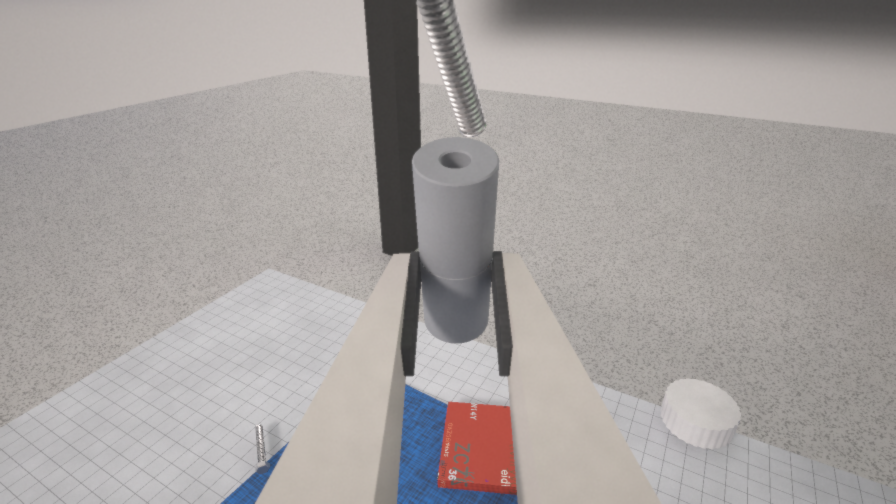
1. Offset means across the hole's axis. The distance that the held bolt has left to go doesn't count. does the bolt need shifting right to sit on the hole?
no
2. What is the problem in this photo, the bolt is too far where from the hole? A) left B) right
B
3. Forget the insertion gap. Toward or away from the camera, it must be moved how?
Away from the camera
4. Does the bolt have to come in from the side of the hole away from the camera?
No
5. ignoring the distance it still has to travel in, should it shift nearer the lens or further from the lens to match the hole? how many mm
further from the lens, 1.7 mm
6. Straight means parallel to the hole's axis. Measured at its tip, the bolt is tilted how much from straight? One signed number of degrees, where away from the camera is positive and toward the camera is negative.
+15.9°
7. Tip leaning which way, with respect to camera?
Away from the camera.
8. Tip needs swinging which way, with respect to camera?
Toward the camera.
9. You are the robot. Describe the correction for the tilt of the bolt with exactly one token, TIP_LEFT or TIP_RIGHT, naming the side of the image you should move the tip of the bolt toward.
TIP_LEFT
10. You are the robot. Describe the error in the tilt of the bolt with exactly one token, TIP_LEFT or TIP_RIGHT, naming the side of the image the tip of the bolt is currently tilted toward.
TIP_RIGHT
